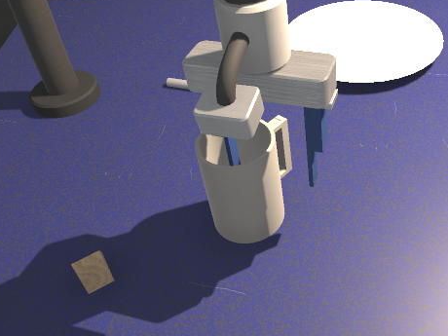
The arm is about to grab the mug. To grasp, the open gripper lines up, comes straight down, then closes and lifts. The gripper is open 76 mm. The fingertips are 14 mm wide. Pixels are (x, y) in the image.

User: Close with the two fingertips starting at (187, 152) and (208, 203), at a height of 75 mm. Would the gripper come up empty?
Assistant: Yes.
